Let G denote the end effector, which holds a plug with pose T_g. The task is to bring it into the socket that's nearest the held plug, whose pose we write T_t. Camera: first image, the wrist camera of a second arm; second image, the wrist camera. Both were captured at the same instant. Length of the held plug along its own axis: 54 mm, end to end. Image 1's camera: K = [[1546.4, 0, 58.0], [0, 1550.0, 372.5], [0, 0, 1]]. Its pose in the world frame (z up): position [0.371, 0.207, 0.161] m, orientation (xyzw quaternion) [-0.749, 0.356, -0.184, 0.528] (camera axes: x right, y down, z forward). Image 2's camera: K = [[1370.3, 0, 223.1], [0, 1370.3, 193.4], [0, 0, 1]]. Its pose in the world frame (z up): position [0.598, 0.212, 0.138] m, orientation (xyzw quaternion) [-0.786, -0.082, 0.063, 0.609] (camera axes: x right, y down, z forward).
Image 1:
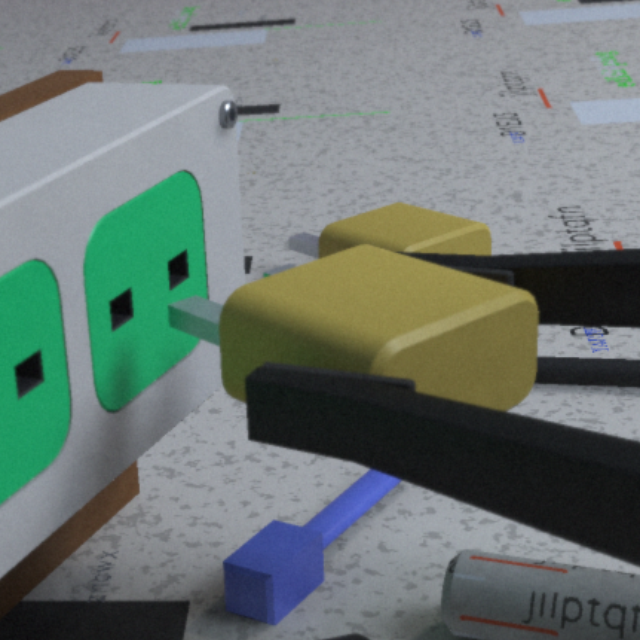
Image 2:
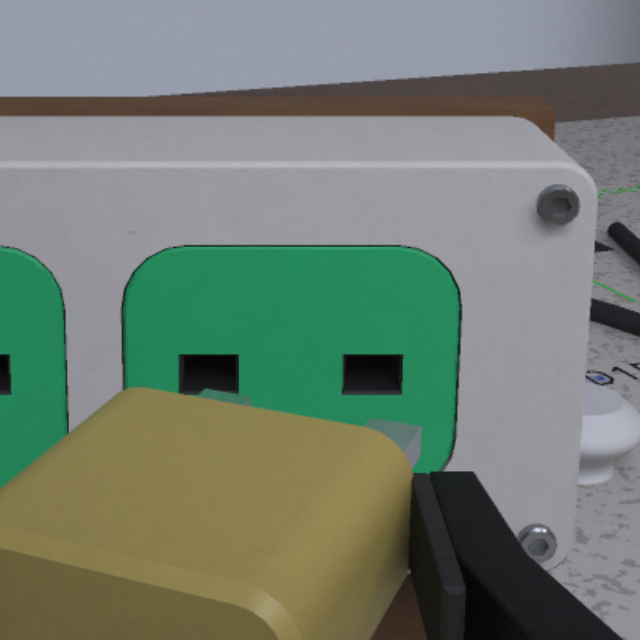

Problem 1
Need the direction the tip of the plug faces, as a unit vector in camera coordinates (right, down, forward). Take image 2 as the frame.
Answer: [0.40, -0.25, 0.88]

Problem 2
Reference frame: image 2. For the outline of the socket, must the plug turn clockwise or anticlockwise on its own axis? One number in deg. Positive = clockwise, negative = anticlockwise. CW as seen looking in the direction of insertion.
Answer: 0

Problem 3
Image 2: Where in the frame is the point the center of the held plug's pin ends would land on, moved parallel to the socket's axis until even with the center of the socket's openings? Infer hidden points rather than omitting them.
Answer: (304, 375)

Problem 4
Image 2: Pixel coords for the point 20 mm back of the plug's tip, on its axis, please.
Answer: (248, 491)

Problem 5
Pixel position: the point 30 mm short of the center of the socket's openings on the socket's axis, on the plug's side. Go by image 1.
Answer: (304, 304)

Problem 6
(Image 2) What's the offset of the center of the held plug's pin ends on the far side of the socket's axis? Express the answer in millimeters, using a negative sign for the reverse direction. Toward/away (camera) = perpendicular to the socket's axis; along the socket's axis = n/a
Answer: 0.4

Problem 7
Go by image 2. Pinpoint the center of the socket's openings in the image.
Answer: (290, 374)

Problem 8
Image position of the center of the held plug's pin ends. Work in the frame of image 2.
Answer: (311, 420)

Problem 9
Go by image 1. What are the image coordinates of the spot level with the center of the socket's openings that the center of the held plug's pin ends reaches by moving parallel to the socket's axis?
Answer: (155, 286)

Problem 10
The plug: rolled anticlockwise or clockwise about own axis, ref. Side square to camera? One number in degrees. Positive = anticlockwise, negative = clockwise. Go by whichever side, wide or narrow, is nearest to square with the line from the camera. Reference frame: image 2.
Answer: 36

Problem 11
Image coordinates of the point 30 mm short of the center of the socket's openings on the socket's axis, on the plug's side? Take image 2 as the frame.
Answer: (303, 474)

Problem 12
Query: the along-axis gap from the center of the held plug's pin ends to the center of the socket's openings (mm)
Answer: 14.7

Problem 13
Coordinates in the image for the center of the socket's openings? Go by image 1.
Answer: (150, 289)

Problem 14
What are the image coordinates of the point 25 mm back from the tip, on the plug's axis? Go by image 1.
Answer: (328, 329)

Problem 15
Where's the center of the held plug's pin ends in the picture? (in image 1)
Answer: (228, 293)

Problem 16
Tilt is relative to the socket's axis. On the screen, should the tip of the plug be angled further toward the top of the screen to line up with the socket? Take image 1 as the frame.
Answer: No

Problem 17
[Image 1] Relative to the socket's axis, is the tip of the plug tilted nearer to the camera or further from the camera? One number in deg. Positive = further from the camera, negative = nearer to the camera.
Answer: 22

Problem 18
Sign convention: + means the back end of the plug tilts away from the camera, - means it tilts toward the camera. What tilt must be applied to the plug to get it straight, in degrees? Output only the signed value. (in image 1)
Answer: +22
